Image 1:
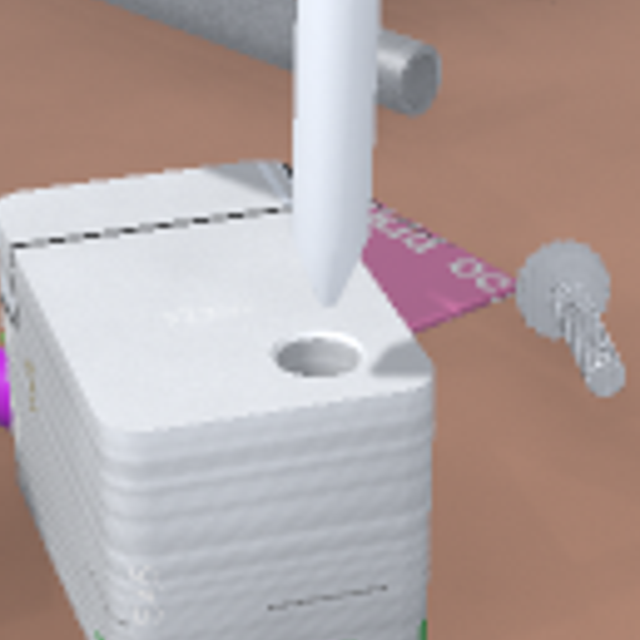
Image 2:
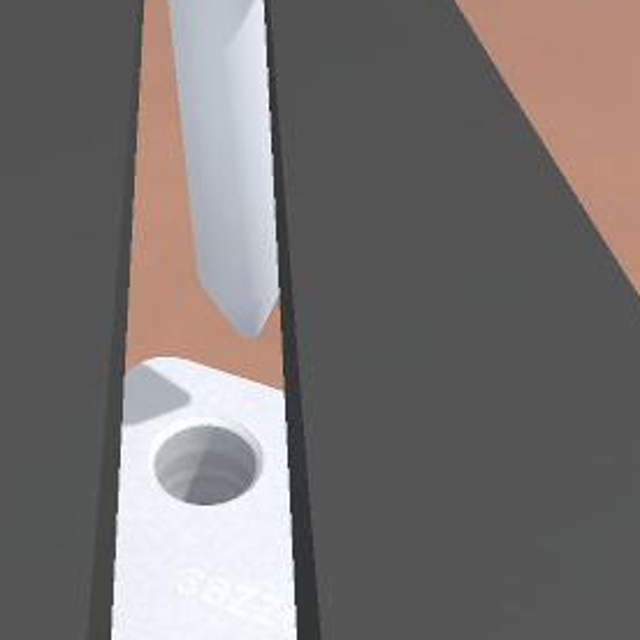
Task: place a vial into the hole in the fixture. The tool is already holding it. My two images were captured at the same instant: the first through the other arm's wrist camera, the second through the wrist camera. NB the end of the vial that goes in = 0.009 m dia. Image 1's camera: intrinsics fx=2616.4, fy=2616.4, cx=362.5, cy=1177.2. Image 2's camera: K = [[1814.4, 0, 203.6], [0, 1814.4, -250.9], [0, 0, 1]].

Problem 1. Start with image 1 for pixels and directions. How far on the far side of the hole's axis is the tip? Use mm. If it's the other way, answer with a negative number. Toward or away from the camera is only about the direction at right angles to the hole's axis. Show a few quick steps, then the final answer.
Image 1: tip at (327, 302), hole at (318, 353)
Image 2: tip at (249, 330), hole at (205, 459)
Let g be the gap along the axis, d the offset away from image 1's camera, and s the offset to the right in image 1
s ≈ 1.1 mm
In image 1 it looks 5.7 mm out along the axis: 0.88 g + 0.47 d = 5.7
In image 2 it looks 12.1 mm out along the axis: 0.69 g - 0.54 d + 0.48 s = 12.1
Solving: g = 10.7 mm, d = -7.8 mm
So: -7.8
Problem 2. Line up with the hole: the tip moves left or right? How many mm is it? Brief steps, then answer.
Tip at (327, 302), hole at (318, 353)
Gap along the axis ≈ 10.7 mm
Pushed straight in, it lands at (327, 385)
Its miss has a component of 8.9 px right
Scale that way ≈ 8.24 px/mm
Offset = 8.9 / 8.24 = 1.1 mm
So: left, 1.1 mm
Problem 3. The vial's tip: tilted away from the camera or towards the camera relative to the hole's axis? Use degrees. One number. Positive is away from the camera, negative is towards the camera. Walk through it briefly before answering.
If it were straight, the vial would be seen about 63° from end-on
It's seen about 68° from end-on
Its top leans 68 - 63 = 5° away from the camera, so its tip points towards the camera
So: -5
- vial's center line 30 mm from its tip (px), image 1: (337, 36)
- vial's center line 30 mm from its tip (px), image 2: (226, 91)
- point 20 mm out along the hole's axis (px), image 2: (205, 303)
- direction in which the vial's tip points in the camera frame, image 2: [0.08, 0.89, 0.46]
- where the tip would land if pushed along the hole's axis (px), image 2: (247, 410)
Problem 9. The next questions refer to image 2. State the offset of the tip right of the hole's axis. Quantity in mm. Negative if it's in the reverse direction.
4.3
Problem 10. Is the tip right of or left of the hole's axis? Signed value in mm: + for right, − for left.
4.3
